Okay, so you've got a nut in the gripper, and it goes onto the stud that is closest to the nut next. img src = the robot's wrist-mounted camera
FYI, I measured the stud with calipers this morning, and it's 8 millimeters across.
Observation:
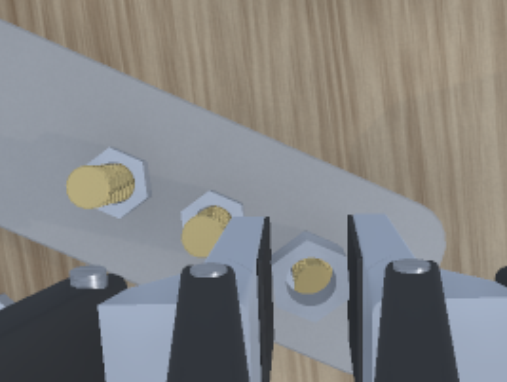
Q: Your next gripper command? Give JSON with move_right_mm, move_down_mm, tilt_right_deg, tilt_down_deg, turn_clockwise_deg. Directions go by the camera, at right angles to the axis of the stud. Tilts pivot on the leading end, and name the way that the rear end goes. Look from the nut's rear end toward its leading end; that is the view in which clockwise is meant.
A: {"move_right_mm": 1.5, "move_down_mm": 3.1, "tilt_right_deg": -3, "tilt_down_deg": -8, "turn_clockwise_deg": 0}
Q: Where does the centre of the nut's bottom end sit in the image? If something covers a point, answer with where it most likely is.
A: [308, 270]
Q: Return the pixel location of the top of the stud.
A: [315, 285]
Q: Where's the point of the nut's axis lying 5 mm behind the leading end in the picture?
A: [310, 279]
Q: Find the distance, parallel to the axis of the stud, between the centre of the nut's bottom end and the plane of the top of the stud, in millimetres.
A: Hard to tell when looking along the axis: about 0 to 15 mm. A side view would settle it.
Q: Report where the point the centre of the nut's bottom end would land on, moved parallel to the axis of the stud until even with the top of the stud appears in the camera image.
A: [307, 268]
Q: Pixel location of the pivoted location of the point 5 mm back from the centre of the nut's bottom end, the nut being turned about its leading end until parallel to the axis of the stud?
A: [309, 275]
